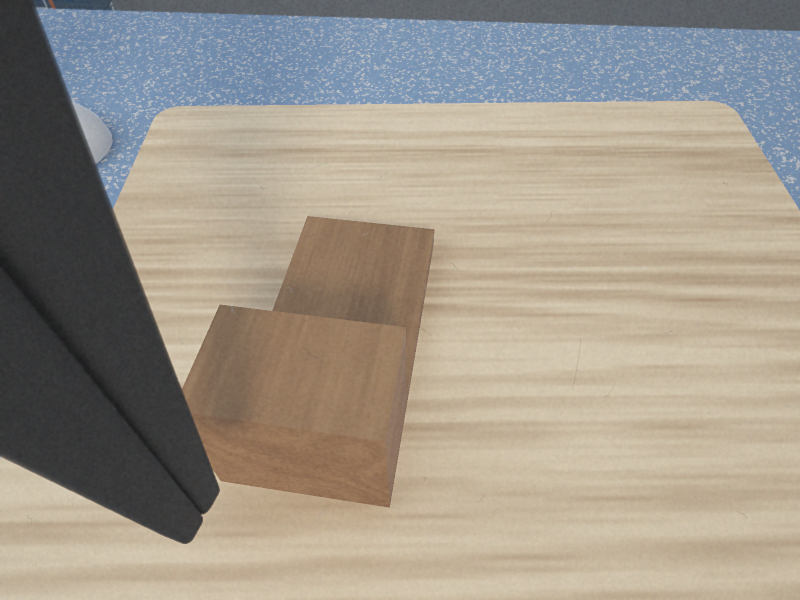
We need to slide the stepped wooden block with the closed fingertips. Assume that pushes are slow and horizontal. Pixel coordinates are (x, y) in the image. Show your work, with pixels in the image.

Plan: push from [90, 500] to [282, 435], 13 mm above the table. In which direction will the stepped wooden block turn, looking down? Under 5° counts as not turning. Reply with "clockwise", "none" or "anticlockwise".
Center of mass: [323, 370]
Looking along the push, its line passes 15 mm right of the center of mass.
Pushing on the right turns it counterclockwise.
Answer: anticlockwise
